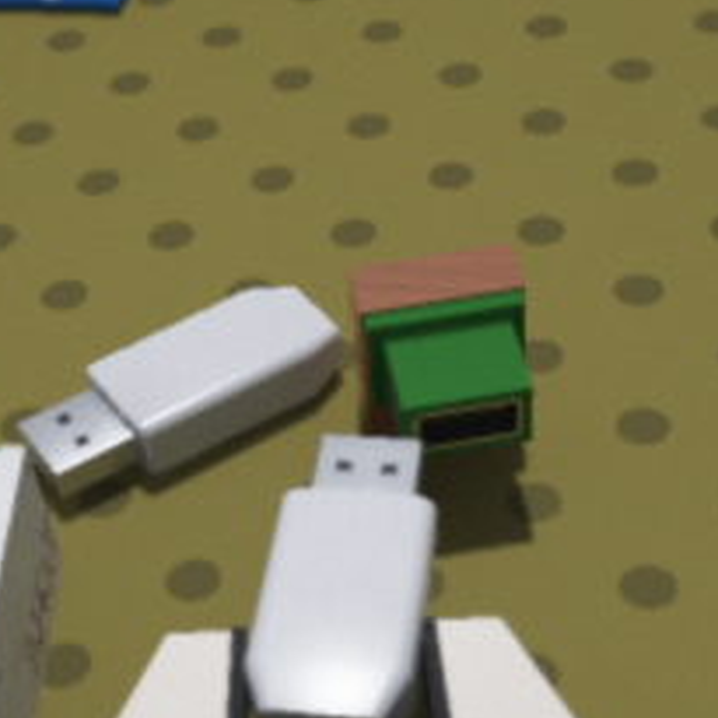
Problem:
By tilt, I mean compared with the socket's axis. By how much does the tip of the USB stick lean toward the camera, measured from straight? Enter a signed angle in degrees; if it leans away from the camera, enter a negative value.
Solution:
-6°

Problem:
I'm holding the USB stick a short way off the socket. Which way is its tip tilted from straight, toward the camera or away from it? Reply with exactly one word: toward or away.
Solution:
away

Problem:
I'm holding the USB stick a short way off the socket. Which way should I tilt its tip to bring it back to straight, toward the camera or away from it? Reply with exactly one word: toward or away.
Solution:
toward

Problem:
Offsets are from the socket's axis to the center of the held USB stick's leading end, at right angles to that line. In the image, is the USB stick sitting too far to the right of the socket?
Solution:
No

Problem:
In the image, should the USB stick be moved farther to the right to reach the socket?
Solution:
Yes

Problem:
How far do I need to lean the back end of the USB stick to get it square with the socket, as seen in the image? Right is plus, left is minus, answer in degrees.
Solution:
15°

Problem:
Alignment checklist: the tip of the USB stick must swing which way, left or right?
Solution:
left
